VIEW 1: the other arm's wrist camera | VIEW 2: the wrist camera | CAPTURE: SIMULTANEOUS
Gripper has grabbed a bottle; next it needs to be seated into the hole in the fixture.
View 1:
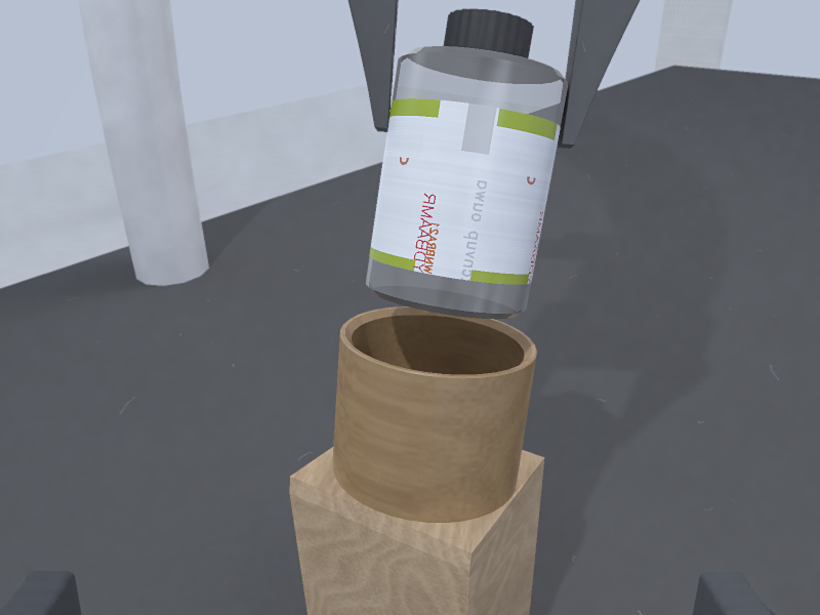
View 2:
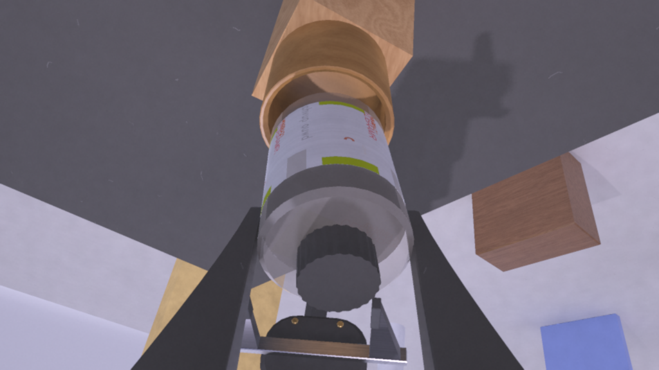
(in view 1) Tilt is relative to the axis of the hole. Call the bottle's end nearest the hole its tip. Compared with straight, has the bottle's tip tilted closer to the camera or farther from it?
Closer to the camera.

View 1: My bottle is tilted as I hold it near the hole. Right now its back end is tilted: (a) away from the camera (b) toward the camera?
a
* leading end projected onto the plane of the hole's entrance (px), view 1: (440, 336)

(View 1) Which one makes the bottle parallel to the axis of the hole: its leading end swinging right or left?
right

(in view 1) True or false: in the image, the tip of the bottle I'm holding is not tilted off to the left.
False
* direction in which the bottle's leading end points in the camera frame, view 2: [-0.04, -0.58, 0.82]
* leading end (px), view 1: (444, 301)
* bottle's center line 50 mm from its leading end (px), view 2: (333, 218)
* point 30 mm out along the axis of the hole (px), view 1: (448, 239)
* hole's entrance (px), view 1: (438, 336)
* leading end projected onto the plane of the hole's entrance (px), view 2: (328, 127)
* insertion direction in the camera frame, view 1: [-0.09, 0.95, 0.30]
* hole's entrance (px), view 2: (326, 127)
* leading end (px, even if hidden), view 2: (327, 143)

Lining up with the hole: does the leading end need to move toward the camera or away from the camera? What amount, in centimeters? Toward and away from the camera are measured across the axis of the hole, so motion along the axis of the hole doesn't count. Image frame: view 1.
toward, 0.01 cm
